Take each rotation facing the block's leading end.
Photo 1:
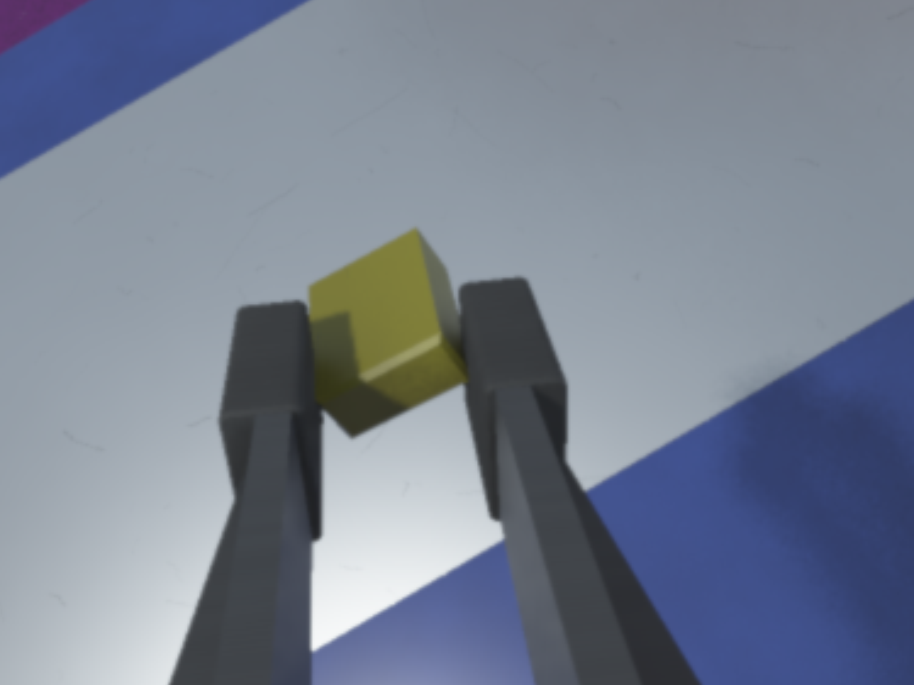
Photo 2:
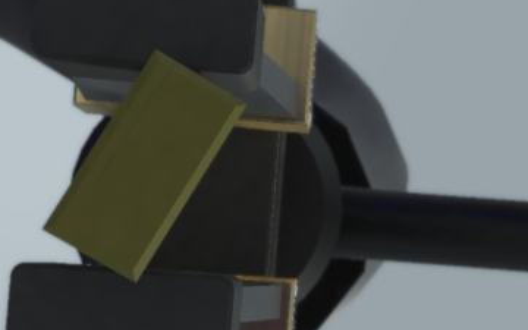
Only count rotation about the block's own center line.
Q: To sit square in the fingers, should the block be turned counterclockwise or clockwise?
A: counterclockwise
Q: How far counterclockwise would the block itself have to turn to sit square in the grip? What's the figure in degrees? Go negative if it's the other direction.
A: 26
